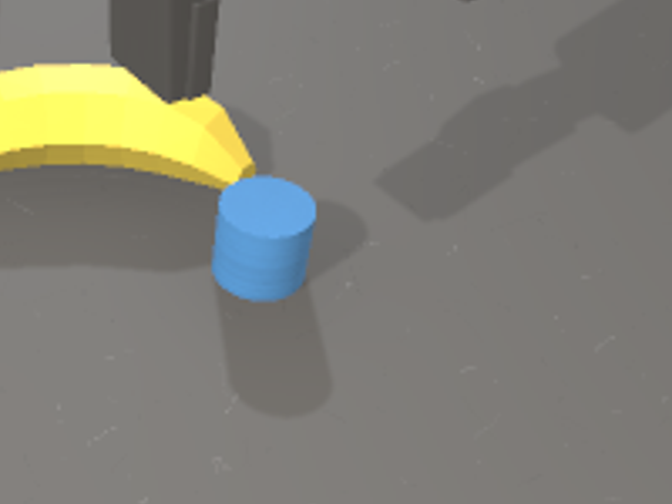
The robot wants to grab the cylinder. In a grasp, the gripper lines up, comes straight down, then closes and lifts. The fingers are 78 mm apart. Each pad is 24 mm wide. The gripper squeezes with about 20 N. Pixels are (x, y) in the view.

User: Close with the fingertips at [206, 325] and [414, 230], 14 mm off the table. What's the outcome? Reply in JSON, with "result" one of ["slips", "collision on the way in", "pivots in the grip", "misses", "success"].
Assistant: {"result": "slips"}
